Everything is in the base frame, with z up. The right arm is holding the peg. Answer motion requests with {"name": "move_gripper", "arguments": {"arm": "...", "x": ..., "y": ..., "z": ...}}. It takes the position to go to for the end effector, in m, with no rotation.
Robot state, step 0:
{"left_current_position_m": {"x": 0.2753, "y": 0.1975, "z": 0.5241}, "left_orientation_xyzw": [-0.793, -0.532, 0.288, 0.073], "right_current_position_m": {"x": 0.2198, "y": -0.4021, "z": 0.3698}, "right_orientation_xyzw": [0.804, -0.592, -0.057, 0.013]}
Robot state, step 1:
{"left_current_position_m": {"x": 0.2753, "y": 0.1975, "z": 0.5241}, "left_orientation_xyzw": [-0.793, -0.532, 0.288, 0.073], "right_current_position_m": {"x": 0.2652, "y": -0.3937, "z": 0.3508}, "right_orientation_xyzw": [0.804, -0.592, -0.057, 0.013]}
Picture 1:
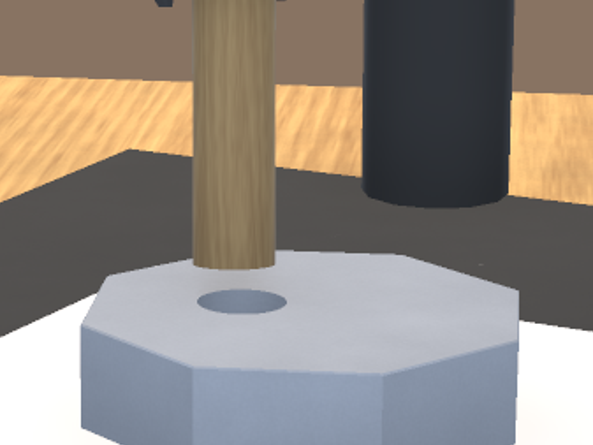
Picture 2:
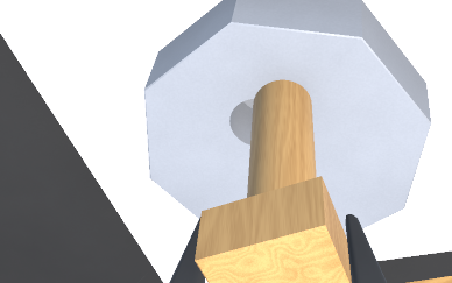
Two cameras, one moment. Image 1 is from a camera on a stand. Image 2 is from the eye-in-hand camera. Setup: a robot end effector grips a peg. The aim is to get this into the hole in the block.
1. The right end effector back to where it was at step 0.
{"name": "move_gripper", "arguments": {"arm": "right", "x": 0.2198, "y": -0.4021, "z": 0.3698}}

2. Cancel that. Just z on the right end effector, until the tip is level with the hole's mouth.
{"name": "move_gripper", "arguments": {"arm": "right", "x": 0.2652, "y": -0.3937, "z": 0.3455}}
